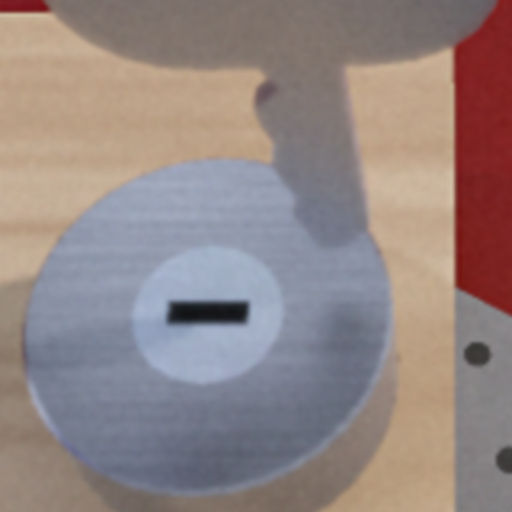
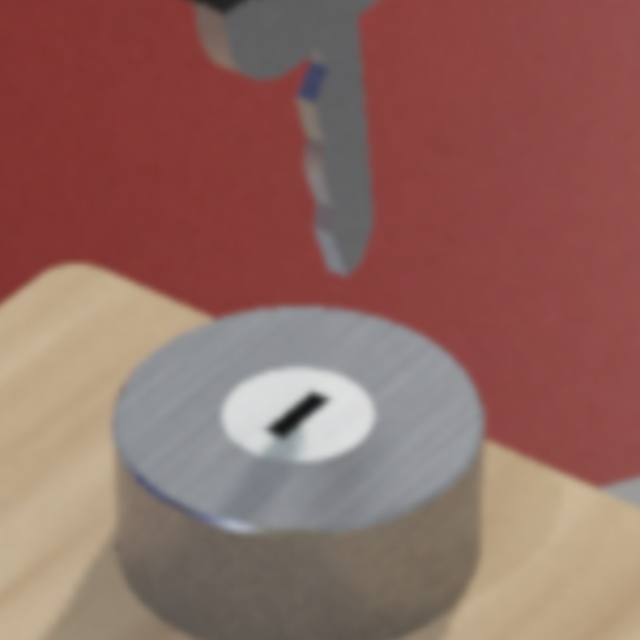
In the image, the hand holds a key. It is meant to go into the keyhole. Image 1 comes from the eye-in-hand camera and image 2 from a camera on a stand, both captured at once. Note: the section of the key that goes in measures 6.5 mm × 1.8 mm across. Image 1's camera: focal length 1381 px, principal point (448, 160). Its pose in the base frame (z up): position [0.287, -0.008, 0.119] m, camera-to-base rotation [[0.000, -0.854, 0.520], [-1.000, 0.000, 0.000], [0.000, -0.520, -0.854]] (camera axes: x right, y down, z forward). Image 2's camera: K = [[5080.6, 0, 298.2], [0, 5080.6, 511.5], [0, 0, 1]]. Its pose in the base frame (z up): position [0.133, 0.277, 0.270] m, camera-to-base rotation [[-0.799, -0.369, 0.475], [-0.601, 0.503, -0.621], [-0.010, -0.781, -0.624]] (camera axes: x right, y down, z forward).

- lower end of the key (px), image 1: (333, 237)
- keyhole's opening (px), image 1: (208, 313)
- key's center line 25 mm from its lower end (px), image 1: (287, 41)
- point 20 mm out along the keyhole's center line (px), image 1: (166, 193)
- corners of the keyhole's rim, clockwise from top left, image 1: (168, 301), (250, 301), (248, 325), (165, 325)
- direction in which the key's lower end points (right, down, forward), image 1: [0.05, 0.55, 0.83]
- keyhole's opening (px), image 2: (298, 414)
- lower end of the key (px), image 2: (344, 267)
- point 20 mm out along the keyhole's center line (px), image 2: (295, 217)
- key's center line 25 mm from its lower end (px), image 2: (323, 17)
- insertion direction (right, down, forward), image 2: [0.01, 0.78, 0.62]
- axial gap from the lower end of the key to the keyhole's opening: 7 mm
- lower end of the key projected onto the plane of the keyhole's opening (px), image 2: (344, 338)
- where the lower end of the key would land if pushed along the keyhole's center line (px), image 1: (339, 278)
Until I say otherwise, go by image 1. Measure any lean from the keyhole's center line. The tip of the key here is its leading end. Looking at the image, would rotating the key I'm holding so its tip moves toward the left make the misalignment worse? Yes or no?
No
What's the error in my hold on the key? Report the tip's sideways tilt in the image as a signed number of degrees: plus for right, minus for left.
2.0°
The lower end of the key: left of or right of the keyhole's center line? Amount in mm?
right, 11 mm
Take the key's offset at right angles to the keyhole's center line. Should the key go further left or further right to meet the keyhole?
left
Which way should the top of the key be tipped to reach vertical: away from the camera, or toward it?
toward
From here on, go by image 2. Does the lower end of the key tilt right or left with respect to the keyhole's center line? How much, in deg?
right, 3.6 deg
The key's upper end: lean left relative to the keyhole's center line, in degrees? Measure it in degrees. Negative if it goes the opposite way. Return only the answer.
3.6
